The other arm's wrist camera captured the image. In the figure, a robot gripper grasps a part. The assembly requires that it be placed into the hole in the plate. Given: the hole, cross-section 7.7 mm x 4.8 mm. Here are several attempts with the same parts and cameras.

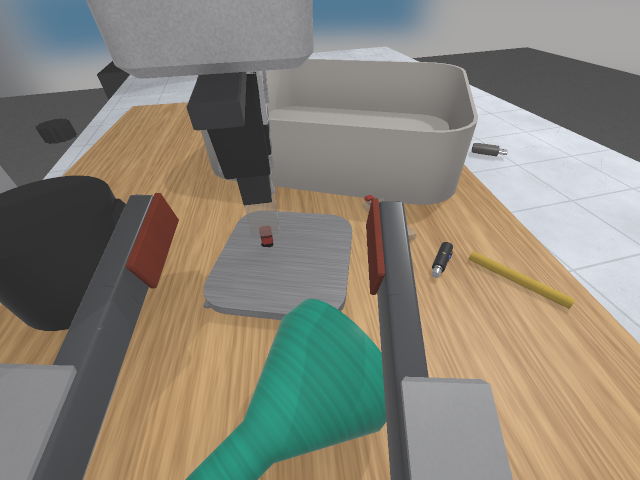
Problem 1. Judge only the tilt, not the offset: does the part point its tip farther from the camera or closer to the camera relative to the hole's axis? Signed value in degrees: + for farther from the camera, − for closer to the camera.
3.0
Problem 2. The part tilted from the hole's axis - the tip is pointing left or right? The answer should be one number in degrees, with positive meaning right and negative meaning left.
0.0
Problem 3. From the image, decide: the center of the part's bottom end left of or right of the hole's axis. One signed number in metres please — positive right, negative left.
0.0004
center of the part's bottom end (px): (267, 241)

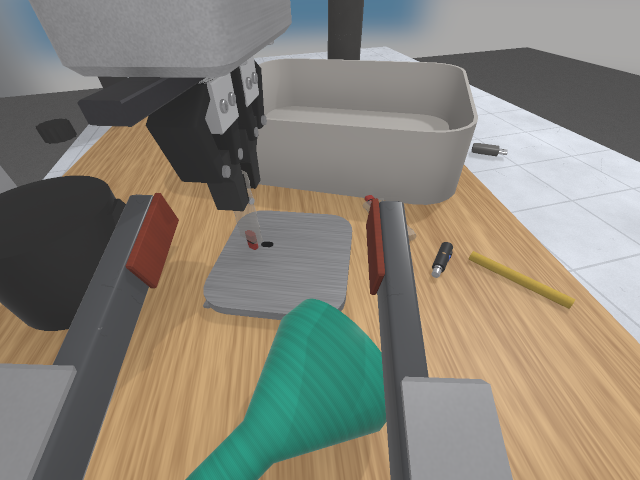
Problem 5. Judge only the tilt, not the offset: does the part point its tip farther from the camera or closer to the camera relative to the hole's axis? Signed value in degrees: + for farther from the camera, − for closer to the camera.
-0.4
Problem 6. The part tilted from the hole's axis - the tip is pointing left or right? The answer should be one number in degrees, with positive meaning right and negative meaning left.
0.7
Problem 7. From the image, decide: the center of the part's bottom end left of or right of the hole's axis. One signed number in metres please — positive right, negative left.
-0.0081
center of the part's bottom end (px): (253, 246)

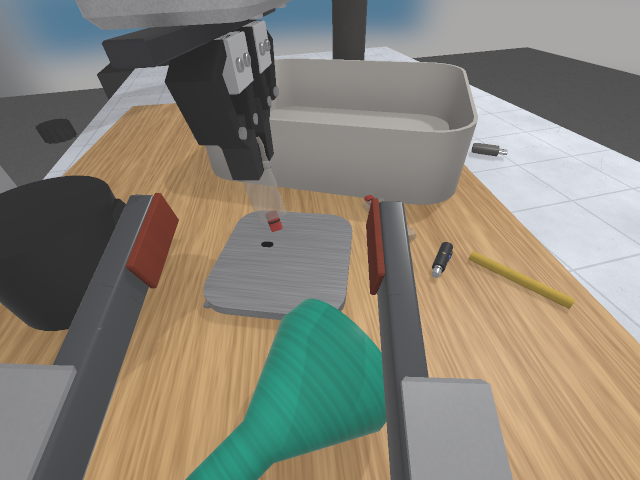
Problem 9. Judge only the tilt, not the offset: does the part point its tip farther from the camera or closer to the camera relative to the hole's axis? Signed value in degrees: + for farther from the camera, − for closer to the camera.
-14.6
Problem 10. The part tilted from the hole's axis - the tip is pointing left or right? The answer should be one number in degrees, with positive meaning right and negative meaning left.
9.9
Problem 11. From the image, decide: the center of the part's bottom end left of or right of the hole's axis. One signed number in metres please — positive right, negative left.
0.0071
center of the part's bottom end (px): (277, 229)

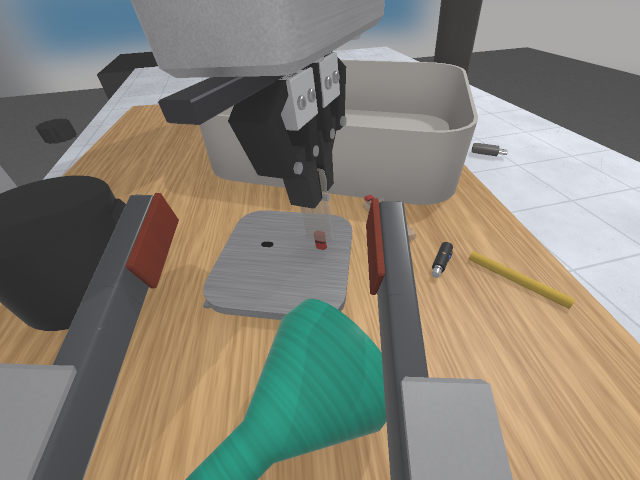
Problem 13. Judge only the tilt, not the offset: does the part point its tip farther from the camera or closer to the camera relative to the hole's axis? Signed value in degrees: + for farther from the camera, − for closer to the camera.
-1.7
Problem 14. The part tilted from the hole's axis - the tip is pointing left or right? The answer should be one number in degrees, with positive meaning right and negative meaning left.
5.1
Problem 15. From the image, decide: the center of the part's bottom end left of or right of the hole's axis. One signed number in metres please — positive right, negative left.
0.0316
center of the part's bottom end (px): (321, 247)

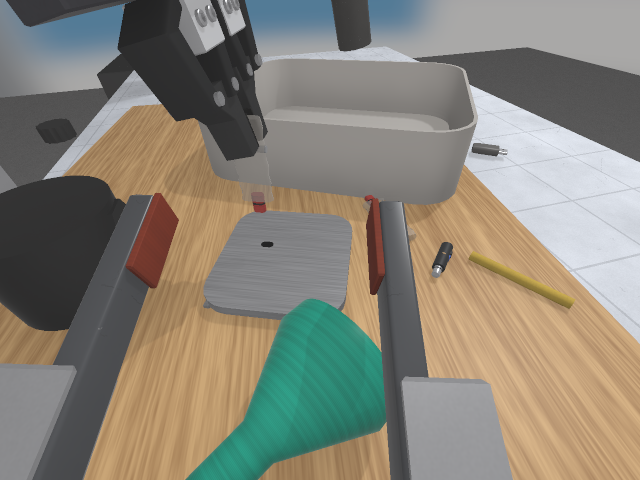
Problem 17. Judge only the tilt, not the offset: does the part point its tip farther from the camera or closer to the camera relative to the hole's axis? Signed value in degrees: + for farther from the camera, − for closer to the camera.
0.1
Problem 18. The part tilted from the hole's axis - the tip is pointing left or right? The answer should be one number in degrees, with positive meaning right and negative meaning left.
-0.2
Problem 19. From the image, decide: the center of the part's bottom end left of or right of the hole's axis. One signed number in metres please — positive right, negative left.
-0.0001
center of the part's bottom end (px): (260, 210)

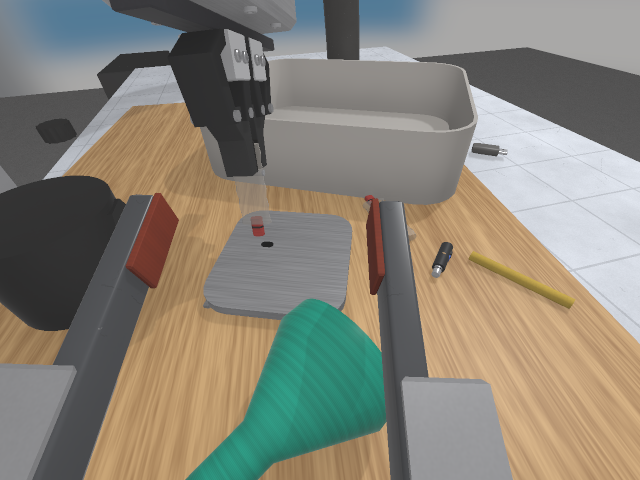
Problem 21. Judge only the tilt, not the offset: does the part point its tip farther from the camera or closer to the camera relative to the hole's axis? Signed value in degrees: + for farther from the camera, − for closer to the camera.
-15.7
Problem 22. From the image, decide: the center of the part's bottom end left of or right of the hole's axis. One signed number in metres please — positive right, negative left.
-0.0035
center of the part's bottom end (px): (259, 234)

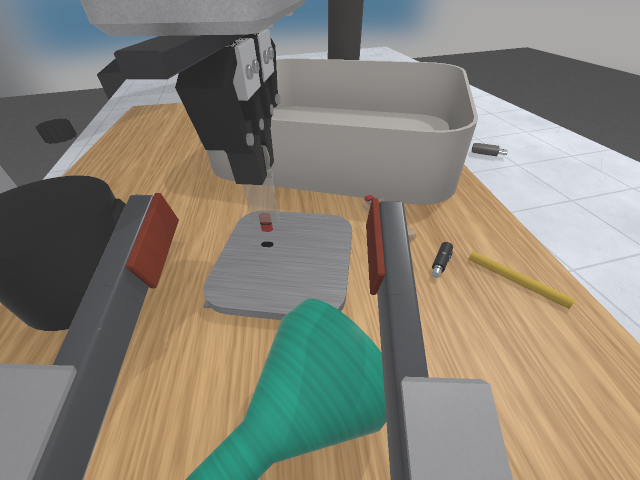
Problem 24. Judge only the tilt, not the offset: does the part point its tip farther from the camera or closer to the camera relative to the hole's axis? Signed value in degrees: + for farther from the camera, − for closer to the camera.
-2.3
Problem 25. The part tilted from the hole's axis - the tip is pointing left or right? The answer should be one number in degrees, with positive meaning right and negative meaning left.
0.6
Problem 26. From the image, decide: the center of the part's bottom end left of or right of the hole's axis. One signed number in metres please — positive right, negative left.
0.0017
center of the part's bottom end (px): (267, 229)
